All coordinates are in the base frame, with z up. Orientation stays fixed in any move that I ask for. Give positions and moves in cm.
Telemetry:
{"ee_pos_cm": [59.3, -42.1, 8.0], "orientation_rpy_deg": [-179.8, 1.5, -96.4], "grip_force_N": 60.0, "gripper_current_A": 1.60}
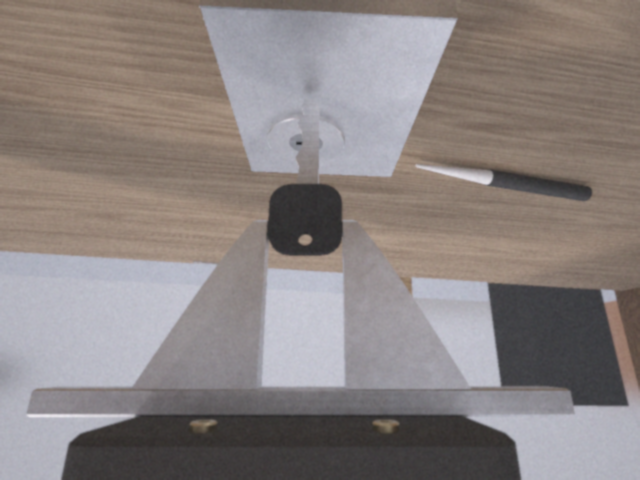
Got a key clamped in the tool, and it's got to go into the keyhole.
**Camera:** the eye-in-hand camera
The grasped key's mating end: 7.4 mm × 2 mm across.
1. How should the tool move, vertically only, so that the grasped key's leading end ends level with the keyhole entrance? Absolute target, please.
[59.3, -42.1, 8.0]
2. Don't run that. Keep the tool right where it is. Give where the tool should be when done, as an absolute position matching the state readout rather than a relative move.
[59.3, -42.1, 8.0]
